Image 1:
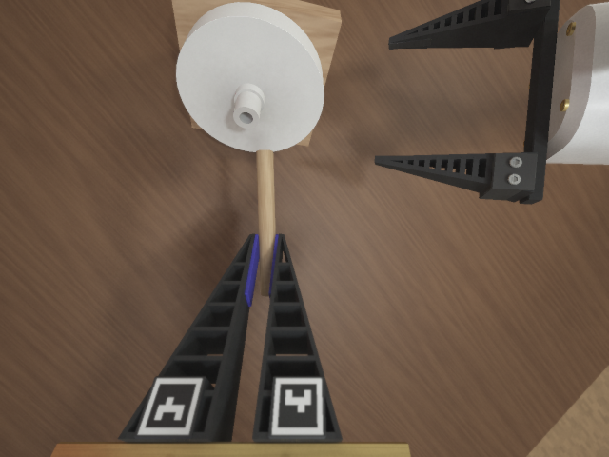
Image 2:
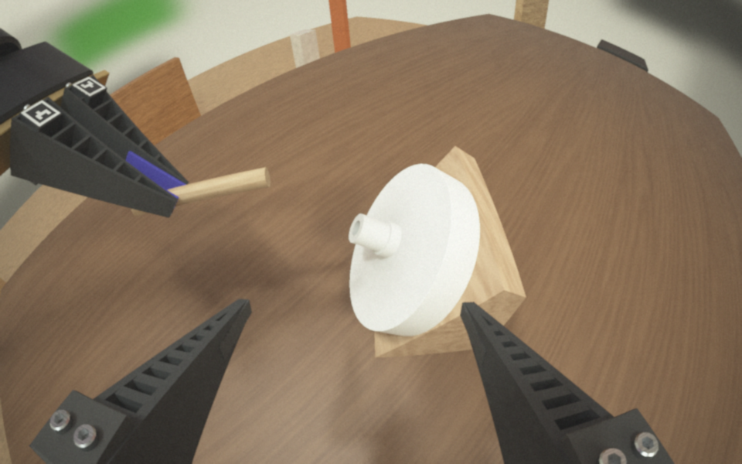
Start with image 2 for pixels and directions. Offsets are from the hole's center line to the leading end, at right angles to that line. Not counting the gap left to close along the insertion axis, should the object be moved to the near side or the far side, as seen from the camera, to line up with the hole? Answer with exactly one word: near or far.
far
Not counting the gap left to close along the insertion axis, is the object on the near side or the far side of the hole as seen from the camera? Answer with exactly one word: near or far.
near
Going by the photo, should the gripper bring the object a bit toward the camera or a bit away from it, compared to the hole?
A bit away from the camera, 31.7 mm.
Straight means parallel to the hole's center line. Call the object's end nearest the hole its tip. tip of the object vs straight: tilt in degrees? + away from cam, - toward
-19°
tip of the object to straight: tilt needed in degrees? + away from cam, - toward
+19°
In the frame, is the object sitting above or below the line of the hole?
Above
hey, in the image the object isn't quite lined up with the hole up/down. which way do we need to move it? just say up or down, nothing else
down
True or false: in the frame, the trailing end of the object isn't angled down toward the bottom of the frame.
False
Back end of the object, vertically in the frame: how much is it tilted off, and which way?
29°, down
